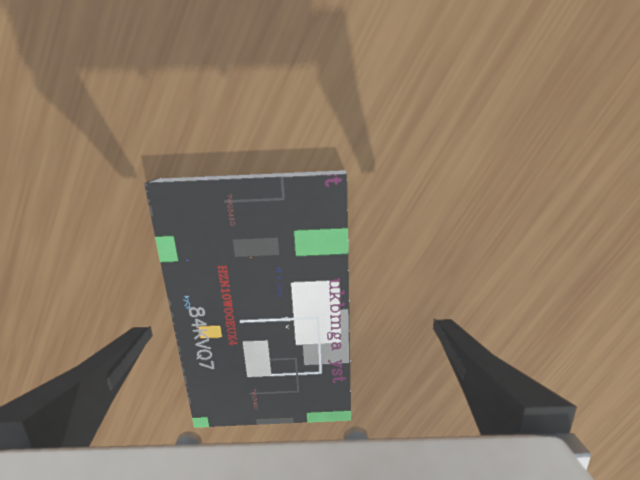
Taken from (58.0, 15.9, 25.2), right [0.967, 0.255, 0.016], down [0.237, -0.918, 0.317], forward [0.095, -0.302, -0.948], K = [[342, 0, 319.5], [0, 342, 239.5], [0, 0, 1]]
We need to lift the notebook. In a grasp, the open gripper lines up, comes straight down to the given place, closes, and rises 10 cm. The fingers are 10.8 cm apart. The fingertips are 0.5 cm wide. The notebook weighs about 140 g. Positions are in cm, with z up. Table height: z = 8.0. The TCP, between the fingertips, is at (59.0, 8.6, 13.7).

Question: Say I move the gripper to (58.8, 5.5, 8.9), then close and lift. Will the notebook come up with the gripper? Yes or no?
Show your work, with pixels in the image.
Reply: Open fingertips: (182, 327) and (379, 322)
Their height above the table: 0.9 cm
Way in: a finger hits the notebook at (179, 334).
Answer: No
